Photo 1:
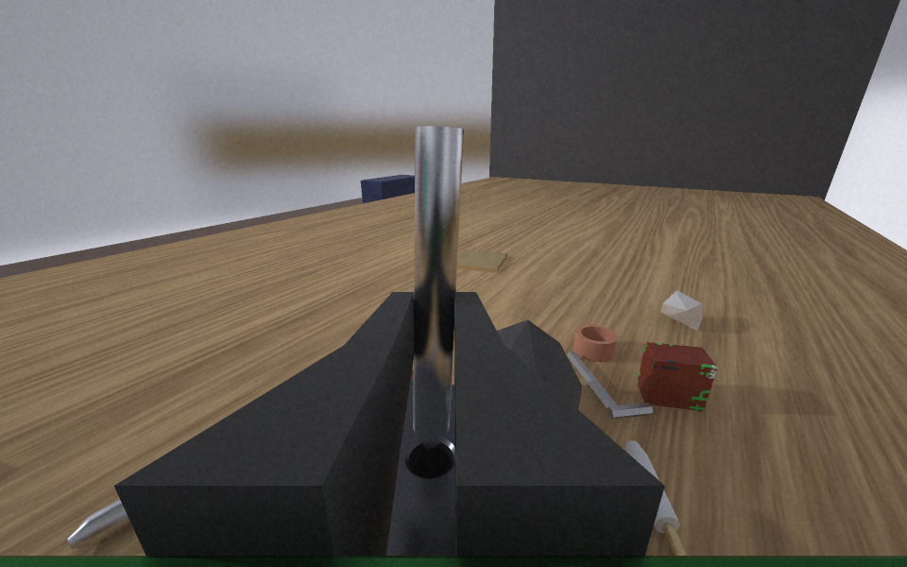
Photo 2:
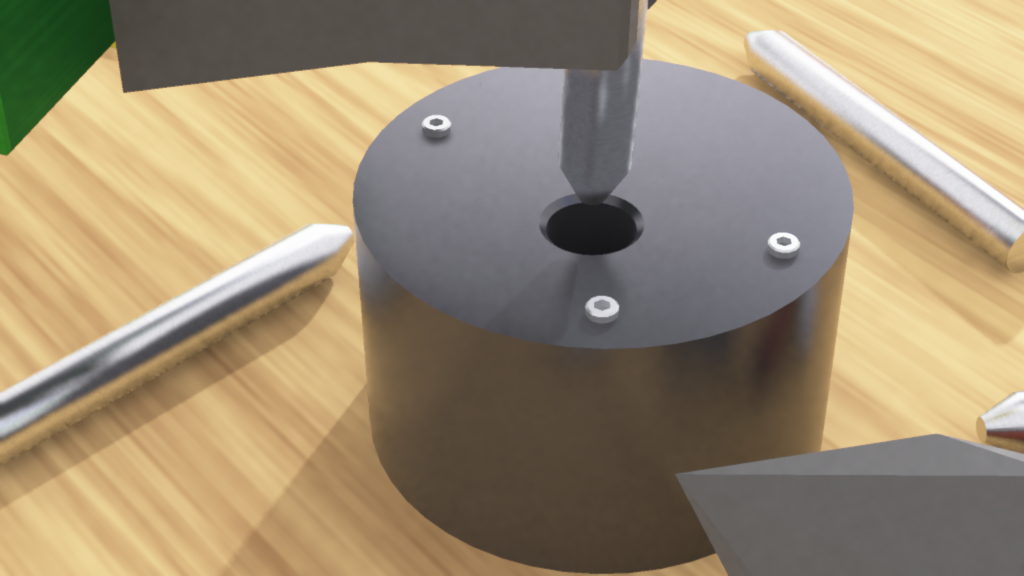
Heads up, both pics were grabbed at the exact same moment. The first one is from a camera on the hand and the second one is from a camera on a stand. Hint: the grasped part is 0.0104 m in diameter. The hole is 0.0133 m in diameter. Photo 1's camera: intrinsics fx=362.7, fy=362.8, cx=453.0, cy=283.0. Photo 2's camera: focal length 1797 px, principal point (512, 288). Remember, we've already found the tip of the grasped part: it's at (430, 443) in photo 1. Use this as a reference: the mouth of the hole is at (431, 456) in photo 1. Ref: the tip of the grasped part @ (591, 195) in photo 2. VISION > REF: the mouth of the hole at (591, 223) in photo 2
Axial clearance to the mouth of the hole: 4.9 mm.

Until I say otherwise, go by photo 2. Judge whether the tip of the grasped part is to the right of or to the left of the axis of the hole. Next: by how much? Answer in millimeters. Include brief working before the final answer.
Bottom at (591, 195), hole at (591, 223)
Gap along the axis ≈ 4.9 mm
Pushed straight in, it lands at (591, 223)
Its miss has a component of 0.3 px to the left
Scale that way ≈ 6.86 px/mm
Offset = 0.3 / 6.86 = 0.0 mm
Answer: 0.0 mm
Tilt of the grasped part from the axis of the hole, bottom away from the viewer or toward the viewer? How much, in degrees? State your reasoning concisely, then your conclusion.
Bottom at (591, 195)
20 mm back along its center line: (601, 83)
If it were straight, that would be at (594, 77)
The difference has a component of 5.0 px toward the viewer
At about 3.91 px/mm, that's 5.0 / 3.91 = 1.3 mm
Its rear end leans asin(1.3 / 20) = 4° that way, so its bottom points away from the viewer
Answer: Away, 4°
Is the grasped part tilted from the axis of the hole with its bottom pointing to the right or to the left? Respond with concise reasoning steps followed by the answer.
Bottom at (591, 195)
20 mm back along its center line: (601, 83)
If it were straight, that would be at (594, 77)
The difference has a component of 7.0 px to the right
At about 7.31 px/mm, that's 7.0 / 7.31 = 1.0 mm
Its rear end leans asin(1.0 / 20) = 3° that way, so its bottom points to the left
Answer: Left
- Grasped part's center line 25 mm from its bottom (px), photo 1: (432, 368)
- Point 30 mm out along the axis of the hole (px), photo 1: (427, 371)
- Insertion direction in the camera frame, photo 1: [0.01, 0.92, 0.38]
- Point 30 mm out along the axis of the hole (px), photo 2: (595, 45)
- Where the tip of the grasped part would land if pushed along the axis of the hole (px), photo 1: (431, 456)
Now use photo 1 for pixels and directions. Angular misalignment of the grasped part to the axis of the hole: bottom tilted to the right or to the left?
Left
